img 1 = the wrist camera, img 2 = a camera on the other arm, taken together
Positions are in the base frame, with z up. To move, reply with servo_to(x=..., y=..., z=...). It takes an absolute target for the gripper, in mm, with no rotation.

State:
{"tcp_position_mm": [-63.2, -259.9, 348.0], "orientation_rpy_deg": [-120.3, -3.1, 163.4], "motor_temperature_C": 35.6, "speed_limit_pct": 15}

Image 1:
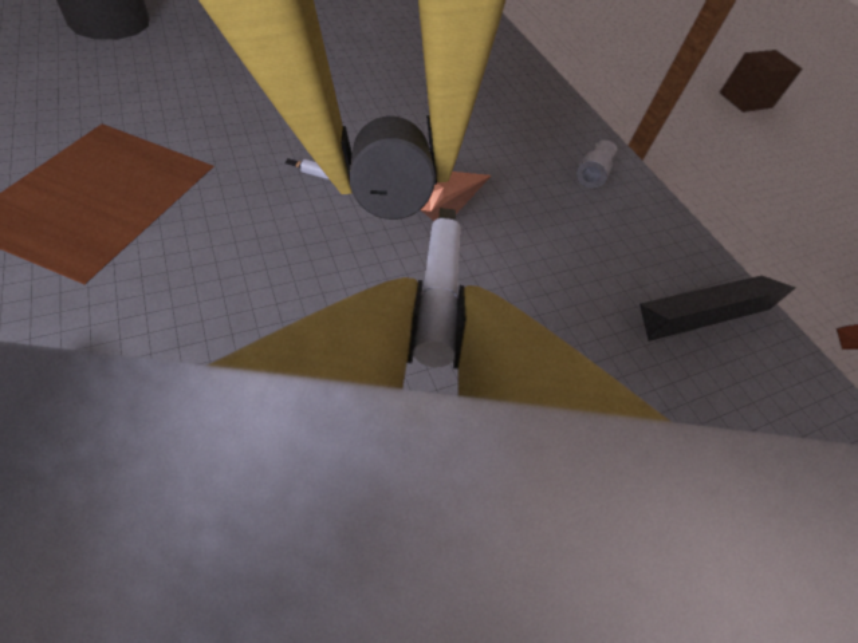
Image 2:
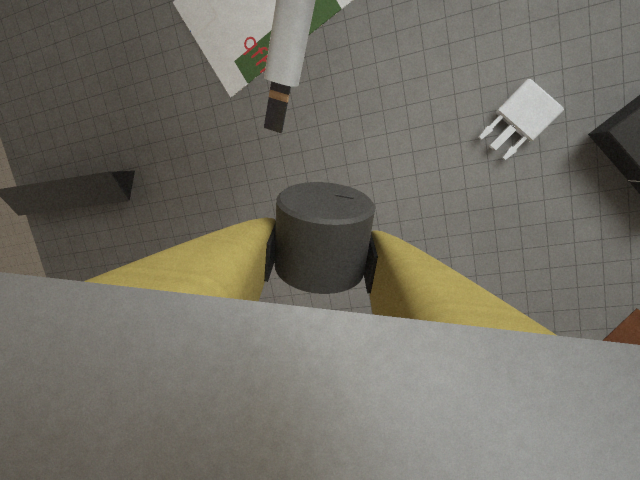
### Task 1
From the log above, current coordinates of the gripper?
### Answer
[-63.2, -259.9, 348.0]
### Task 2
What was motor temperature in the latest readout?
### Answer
35.6 C
